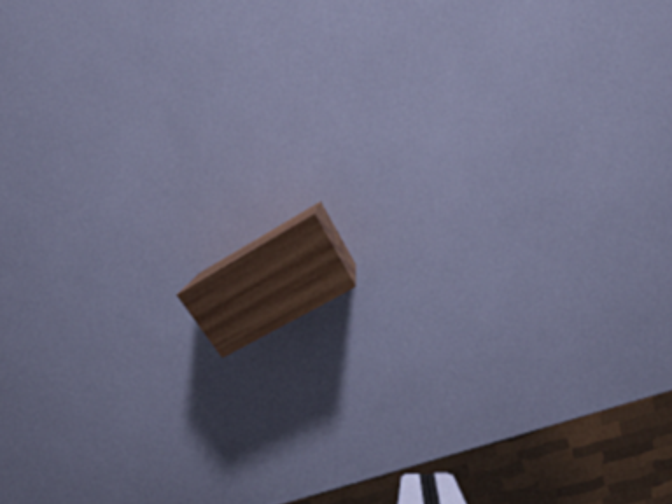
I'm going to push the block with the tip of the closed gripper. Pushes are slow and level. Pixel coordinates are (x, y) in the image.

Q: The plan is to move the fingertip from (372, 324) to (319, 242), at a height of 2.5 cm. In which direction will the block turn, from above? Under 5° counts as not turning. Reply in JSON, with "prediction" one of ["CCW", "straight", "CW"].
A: {"prediction": "CCW"}
